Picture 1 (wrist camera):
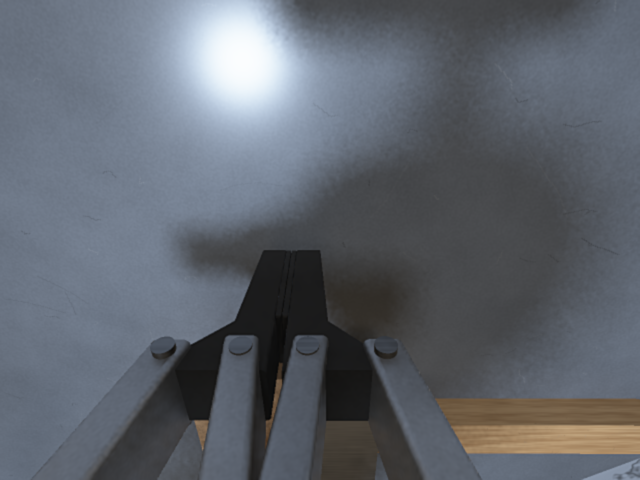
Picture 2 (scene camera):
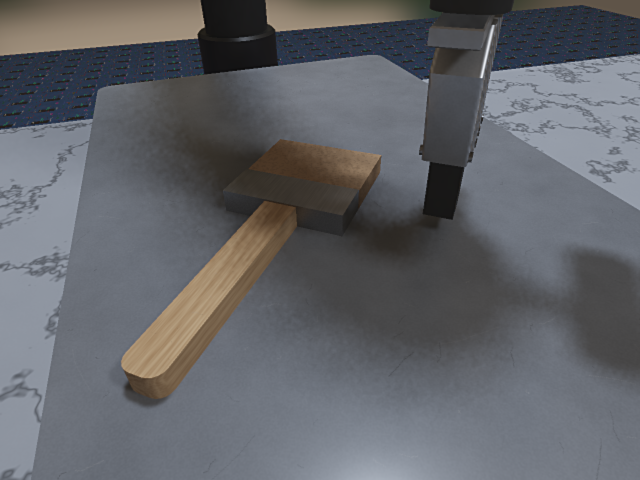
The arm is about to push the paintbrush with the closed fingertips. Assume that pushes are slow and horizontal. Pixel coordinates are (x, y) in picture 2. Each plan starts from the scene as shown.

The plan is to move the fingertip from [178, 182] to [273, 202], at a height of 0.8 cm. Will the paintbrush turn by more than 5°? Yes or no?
No

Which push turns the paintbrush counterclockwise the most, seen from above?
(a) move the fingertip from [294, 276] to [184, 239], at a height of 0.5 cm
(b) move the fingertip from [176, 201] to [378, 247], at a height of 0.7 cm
(b)

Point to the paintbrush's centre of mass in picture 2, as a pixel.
[285, 208]

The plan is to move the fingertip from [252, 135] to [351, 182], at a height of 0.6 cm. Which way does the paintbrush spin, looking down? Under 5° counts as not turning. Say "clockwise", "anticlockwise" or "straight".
clockwise

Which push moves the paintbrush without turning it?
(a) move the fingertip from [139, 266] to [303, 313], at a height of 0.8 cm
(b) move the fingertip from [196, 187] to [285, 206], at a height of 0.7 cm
(b)

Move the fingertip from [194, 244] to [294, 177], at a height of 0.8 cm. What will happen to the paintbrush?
It slides, and turns clockwise by about 10° (seen from above).

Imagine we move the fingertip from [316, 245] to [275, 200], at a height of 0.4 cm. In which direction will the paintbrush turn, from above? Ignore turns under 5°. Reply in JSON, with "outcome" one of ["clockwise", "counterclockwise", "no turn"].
{"outcome": "no turn"}

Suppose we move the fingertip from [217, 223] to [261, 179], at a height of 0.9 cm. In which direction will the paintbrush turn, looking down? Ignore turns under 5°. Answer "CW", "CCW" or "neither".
CW
